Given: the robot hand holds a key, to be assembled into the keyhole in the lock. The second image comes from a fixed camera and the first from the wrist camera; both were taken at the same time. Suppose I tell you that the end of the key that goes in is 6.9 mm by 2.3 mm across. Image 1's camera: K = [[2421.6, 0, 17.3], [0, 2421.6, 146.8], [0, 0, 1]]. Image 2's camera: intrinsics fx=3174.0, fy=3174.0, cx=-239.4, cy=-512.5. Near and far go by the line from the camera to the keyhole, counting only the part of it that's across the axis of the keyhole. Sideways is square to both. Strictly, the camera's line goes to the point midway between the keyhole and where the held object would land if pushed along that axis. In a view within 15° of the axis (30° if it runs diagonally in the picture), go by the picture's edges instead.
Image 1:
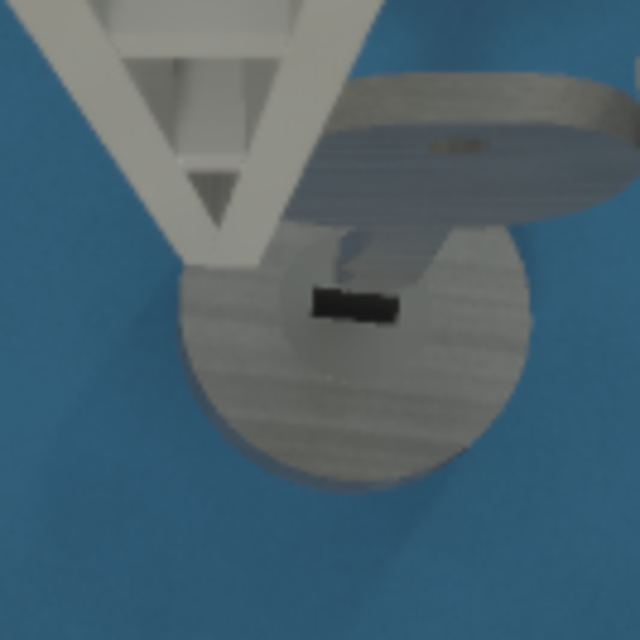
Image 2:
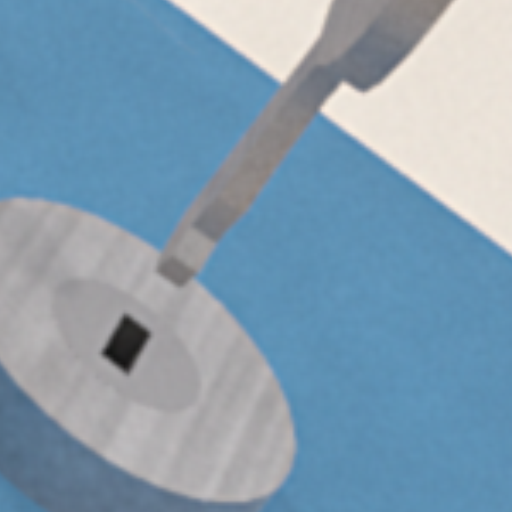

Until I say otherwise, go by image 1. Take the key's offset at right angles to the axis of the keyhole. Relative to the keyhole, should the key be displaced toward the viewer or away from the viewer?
Toward the viewer
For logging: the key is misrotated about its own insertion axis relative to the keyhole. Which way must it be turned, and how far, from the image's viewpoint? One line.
clockwise 7 degrees
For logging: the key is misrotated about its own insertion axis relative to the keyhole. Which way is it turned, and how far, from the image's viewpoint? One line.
counterclockwise 7 degrees
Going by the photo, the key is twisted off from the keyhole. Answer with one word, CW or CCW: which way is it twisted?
CCW
